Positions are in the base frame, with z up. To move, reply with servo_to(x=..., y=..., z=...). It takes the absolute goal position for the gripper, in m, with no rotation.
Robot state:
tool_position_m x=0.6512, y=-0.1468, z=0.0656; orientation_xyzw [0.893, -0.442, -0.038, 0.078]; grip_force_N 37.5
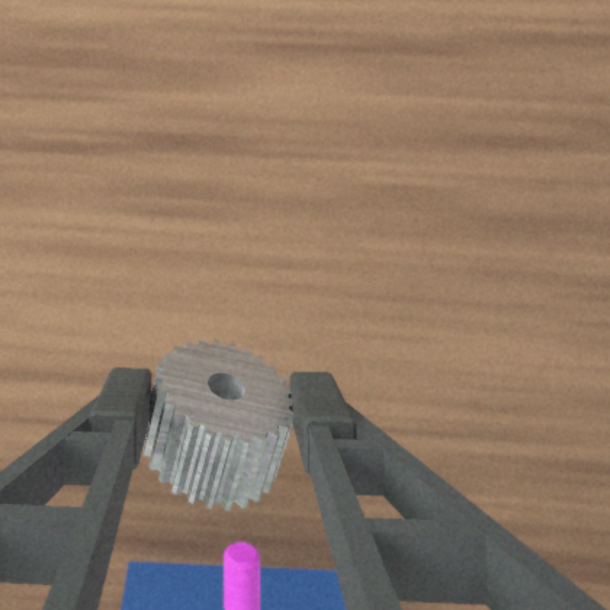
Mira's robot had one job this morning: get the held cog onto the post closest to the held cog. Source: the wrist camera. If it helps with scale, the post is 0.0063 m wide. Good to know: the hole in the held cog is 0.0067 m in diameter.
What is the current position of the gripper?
x=0.6512, y=-0.1468, z=0.0656
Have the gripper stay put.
servo_to(x=0.6512, y=-0.1468, z=0.0656)
